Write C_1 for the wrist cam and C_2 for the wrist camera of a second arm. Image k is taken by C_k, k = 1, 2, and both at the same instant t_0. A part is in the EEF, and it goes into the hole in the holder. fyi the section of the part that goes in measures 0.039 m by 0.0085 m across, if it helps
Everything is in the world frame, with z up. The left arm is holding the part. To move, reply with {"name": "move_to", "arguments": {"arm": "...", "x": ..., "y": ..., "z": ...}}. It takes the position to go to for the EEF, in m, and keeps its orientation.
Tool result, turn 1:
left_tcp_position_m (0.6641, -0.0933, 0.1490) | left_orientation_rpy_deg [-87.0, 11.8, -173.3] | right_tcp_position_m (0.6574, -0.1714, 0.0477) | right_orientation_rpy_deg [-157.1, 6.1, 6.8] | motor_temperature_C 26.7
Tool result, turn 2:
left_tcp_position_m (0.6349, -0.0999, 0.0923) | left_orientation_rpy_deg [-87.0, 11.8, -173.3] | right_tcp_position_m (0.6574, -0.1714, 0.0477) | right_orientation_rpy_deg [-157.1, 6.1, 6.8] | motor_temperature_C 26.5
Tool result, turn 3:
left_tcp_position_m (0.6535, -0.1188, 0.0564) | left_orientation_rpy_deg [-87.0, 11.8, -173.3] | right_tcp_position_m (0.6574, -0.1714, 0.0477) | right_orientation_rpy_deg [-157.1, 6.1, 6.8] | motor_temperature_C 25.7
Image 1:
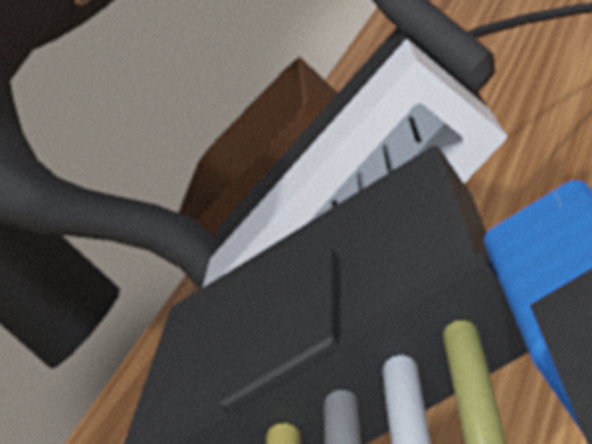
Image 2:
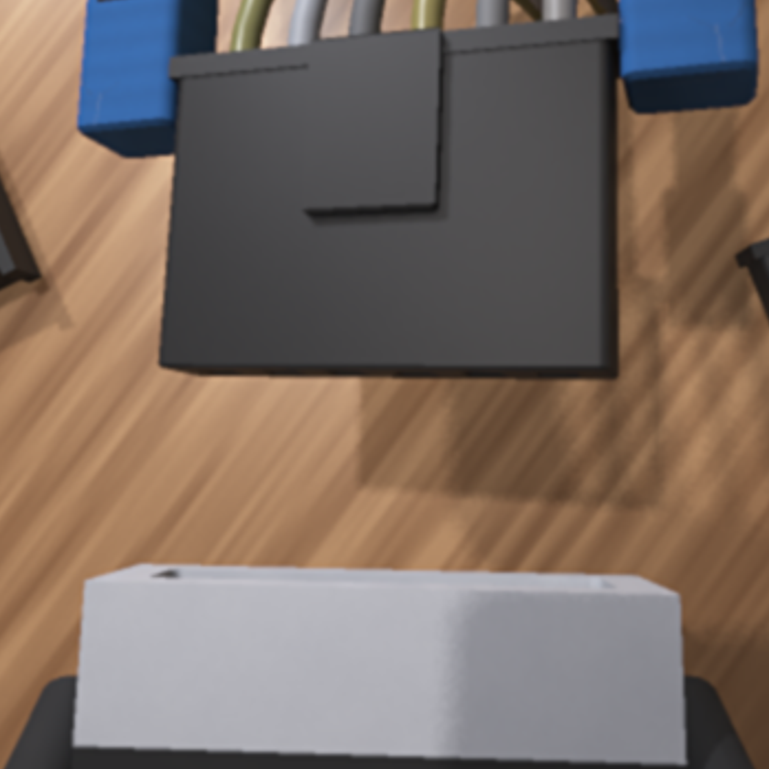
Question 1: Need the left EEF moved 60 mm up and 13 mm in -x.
{"name": "move_to", "arguments": {"arm": "left", "x": 0.6405, "y": -0.1188, "z": 0.1164}}

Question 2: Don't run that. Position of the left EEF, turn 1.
(0.6641, -0.0933, 0.1490)
